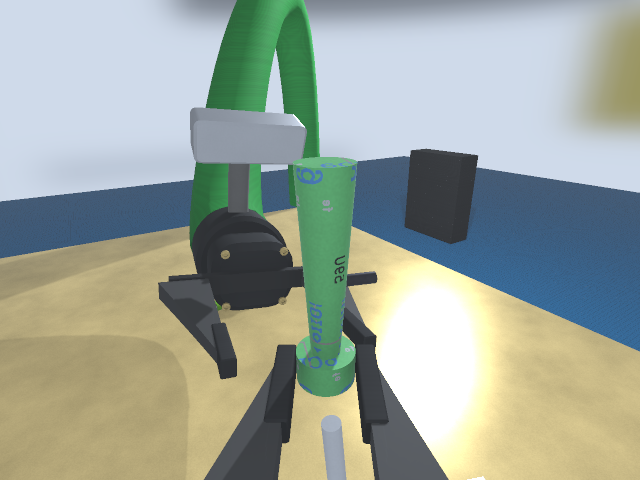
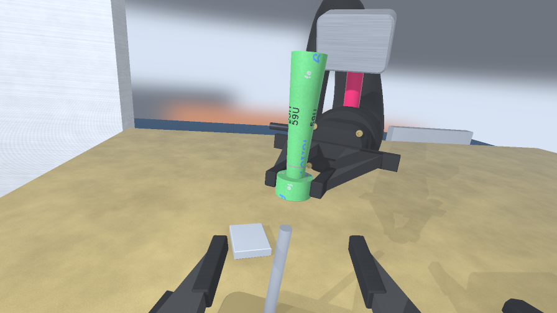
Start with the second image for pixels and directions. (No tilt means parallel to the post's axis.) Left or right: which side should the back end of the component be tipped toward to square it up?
Right
